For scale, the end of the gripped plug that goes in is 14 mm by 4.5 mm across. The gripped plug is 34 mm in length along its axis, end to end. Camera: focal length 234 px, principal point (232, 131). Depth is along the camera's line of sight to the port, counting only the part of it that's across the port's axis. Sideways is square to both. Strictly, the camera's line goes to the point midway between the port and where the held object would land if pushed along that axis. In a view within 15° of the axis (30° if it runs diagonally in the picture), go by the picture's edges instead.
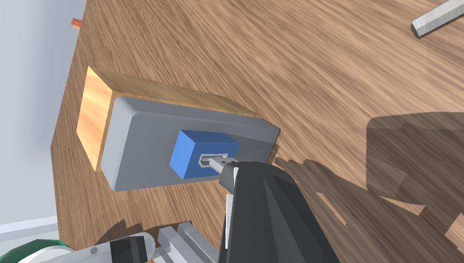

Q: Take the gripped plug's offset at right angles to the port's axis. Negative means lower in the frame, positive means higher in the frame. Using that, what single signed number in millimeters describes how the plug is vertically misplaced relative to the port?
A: +1.5 mm
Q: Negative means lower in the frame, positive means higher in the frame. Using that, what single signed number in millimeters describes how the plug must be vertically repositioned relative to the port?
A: -1.5 mm
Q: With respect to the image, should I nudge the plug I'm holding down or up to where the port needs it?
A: down
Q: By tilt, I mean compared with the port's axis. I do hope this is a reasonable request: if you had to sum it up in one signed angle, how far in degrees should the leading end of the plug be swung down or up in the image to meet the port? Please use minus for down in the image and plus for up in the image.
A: +4.3°
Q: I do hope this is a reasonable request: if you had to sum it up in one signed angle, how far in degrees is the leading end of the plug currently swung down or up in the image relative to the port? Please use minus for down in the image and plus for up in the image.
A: -4.3°
